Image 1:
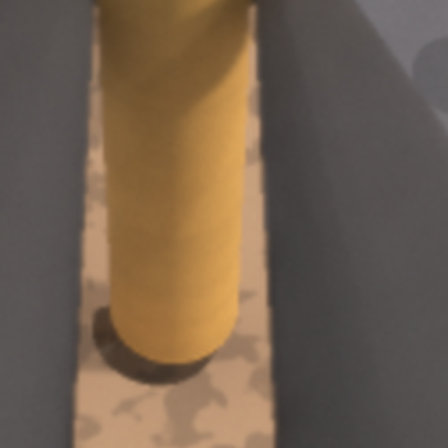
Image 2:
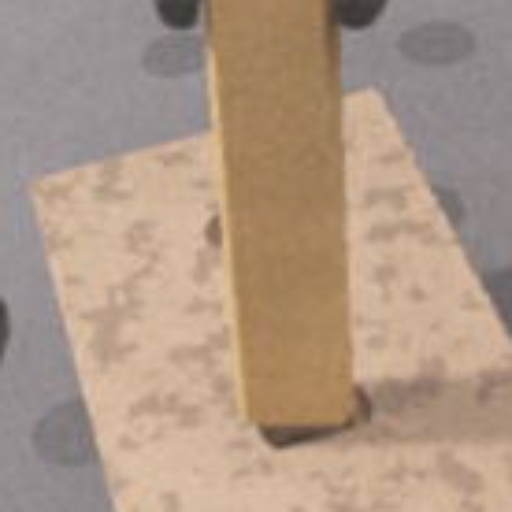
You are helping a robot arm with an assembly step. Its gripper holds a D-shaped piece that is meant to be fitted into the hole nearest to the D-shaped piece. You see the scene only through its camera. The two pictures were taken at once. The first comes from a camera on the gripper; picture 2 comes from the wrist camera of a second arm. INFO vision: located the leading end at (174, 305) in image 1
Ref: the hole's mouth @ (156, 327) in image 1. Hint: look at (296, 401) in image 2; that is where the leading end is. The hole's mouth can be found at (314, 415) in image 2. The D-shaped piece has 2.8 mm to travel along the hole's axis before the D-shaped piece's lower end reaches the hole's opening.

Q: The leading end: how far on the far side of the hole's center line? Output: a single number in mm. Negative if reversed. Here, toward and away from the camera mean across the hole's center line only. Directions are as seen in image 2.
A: 0
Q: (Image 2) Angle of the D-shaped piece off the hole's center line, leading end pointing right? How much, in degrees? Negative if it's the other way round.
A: -5.1
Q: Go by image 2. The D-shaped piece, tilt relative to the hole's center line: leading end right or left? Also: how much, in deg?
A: left, 5.1°
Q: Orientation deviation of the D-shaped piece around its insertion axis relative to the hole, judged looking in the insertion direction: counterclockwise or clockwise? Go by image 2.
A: clockwise
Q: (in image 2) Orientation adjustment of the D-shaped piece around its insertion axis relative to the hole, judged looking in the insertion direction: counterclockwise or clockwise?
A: counterclockwise
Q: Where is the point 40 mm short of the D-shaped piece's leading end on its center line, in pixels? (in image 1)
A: (174, 40)
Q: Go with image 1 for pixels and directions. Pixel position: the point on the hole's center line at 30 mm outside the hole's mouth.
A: (186, 136)
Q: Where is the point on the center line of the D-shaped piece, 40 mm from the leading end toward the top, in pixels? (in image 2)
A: (274, 58)
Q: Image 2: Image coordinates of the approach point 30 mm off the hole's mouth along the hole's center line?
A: (270, 177)
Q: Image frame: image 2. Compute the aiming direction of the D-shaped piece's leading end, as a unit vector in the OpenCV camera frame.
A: [-0.03, 0.77, 0.64]
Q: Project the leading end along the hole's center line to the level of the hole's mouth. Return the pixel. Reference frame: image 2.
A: (300, 420)
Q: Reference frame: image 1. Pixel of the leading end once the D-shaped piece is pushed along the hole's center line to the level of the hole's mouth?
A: (171, 321)
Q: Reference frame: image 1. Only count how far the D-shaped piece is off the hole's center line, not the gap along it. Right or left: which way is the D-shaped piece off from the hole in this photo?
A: It's off to the right.
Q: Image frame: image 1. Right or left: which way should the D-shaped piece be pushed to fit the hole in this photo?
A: It should be pushed to the left.
